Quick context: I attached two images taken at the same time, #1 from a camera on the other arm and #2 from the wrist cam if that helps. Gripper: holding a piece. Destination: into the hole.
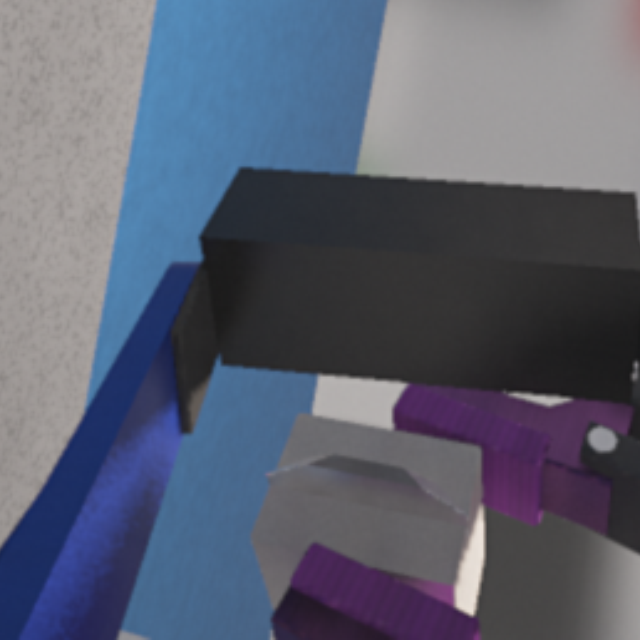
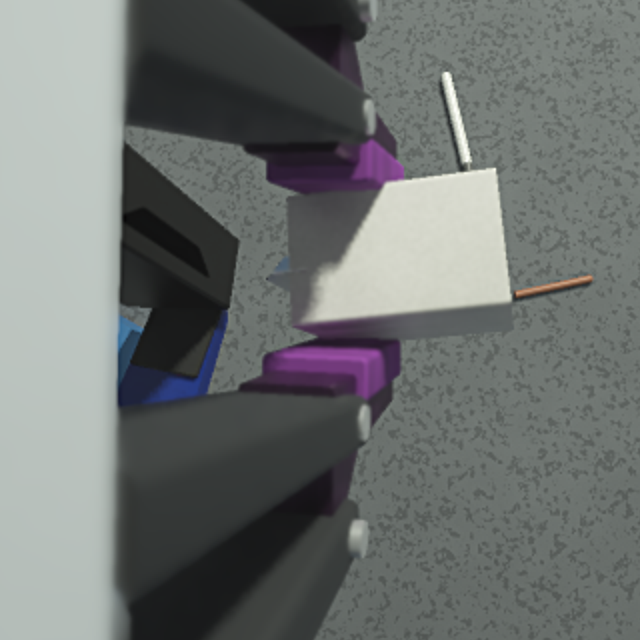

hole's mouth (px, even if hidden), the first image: (417, 355)
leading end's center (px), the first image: (366, 468)
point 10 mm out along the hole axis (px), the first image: (419, 402)
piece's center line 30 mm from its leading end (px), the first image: (381, 564)
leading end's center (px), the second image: (283, 282)
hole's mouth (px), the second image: (171, 240)
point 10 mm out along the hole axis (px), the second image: (222, 240)
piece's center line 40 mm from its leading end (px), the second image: (503, 258)
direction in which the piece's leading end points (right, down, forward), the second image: [-0.98, 0.11, 0.18]
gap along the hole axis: 19.4 mm
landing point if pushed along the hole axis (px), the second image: (186, 280)
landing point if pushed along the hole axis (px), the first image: (358, 378)

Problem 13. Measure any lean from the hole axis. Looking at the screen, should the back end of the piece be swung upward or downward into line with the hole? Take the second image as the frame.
downward

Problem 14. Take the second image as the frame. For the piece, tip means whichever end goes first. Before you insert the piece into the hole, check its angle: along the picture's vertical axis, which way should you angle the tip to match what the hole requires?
Up

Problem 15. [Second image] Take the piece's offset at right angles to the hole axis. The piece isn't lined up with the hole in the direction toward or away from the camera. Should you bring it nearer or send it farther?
Nearer

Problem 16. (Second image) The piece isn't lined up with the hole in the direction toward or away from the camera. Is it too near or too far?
Too far

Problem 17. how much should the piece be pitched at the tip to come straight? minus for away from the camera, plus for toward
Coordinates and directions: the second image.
-2°

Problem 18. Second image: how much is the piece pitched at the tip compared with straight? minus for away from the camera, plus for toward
+2°

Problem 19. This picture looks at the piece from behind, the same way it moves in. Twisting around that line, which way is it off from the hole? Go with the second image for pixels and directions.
Counterclockwise.

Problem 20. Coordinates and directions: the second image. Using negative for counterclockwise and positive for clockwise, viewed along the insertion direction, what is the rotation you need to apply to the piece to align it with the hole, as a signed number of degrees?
+5°

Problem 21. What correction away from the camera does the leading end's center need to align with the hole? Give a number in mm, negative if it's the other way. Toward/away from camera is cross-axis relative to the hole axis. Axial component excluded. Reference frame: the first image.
3.3

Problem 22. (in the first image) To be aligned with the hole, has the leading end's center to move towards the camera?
no

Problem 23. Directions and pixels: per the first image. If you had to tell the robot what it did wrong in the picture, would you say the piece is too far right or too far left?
I'd say it's too far left.

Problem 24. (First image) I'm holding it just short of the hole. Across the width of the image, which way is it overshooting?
To the left.
